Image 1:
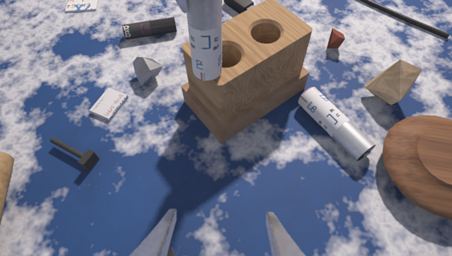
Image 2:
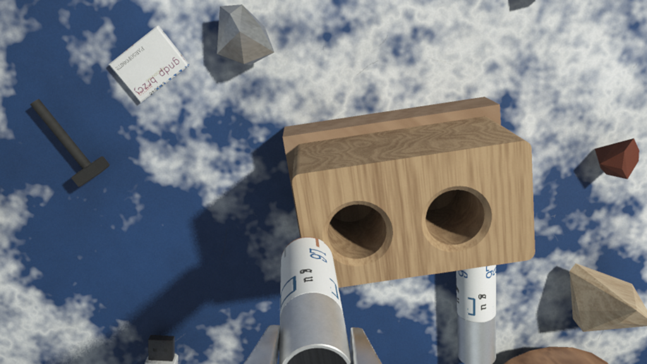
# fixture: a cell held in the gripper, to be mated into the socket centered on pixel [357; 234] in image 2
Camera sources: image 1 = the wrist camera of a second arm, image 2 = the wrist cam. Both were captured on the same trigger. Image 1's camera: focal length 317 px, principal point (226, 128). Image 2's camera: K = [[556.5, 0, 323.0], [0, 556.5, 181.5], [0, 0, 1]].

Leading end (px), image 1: (207, 70)
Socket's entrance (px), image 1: (225, 53)
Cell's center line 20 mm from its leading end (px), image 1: (206, 46)
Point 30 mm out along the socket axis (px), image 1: (224, 16)
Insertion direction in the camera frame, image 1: [0.02, 0.52, 0.85]
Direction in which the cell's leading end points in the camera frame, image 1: [-0.01, 0.53, 0.85]
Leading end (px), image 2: (307, 260)
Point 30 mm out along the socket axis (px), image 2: (366, 272)
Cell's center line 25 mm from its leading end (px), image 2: (309, 295)
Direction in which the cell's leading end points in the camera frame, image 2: [-0.06, -0.30, 0.95]
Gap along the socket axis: 2.4 mm
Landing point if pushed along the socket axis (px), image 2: (307, 257)
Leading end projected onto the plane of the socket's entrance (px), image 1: (207, 72)
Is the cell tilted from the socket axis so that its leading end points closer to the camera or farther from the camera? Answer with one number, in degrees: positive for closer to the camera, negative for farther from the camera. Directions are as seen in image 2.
0
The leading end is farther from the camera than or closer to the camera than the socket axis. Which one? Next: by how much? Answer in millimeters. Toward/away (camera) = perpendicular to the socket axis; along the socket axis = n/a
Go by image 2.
6.9 mm farther
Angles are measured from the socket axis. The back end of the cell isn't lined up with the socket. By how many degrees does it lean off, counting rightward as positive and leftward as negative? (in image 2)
+2°
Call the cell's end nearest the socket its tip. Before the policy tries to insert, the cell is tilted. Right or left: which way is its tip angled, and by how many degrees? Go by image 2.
Left, 2 degrees
